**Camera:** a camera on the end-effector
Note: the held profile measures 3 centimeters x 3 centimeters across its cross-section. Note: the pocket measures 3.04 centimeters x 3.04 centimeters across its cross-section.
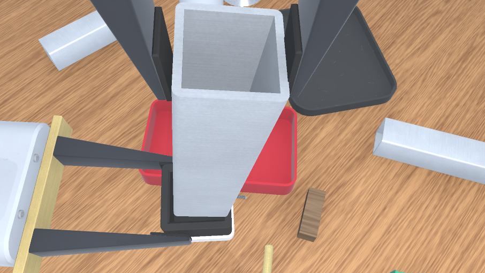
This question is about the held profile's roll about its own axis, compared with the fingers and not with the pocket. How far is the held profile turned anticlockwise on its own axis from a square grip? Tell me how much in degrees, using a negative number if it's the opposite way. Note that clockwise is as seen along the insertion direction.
0

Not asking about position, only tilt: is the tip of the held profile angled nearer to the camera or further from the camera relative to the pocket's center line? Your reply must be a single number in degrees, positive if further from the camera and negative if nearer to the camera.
2

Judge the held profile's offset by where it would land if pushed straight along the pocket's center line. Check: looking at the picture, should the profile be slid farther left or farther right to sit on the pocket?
Farther left

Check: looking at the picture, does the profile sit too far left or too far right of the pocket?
Too far right

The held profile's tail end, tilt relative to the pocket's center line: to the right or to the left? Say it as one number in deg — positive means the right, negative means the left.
7

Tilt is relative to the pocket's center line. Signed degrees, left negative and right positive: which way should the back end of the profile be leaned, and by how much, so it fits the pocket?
-7°
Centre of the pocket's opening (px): (195,194)
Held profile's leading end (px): (201,190)
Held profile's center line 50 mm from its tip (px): (208,157)
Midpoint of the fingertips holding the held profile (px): (227,78)
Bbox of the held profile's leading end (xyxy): [173, 164, 228, 216]
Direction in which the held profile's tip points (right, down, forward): [-0.12, 0.39, 0.91]
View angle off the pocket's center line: 18°
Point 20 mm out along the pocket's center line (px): (192,183)
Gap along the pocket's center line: 9 mm
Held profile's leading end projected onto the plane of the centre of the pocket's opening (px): (202,194)
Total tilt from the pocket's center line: 8°
